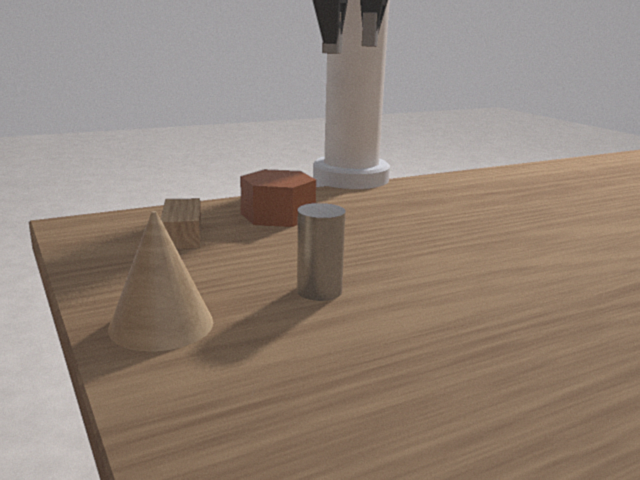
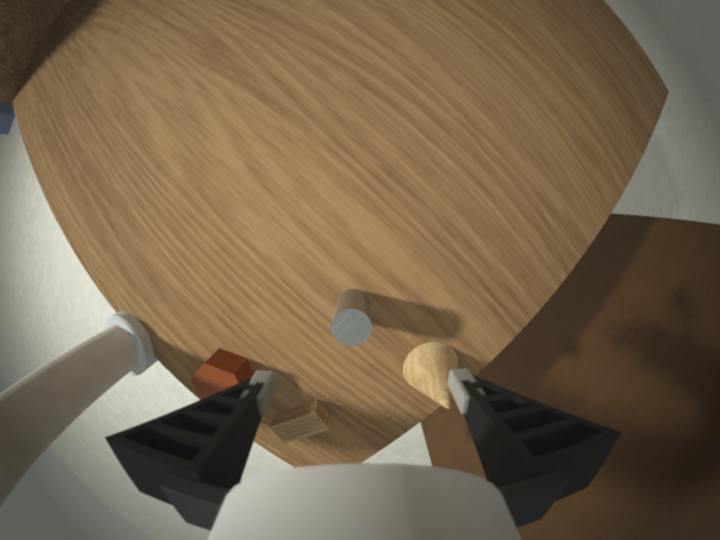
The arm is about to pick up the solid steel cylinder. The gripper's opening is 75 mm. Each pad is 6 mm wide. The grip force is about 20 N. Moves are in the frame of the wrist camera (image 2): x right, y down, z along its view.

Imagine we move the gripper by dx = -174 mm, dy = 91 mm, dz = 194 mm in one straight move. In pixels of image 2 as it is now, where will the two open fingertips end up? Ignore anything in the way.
[198, 376] and [248, 383]

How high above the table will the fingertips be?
-7 mm

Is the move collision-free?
No

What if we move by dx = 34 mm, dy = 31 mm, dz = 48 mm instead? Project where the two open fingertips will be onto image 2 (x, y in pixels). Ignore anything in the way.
[356, 397] and [472, 390]

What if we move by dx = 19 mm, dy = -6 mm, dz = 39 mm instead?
[327, 345] and [459, 341]

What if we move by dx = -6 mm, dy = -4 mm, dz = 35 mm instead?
[284, 349] and [420, 348]

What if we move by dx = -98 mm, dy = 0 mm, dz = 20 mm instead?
[142, 347] and [245, 360]

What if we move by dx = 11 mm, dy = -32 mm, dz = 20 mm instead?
[306, 303] and [459, 300]

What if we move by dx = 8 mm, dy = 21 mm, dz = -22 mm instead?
[286, 449] and [476, 442]

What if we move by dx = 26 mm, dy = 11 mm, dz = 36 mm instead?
[340, 375] and [469, 369]
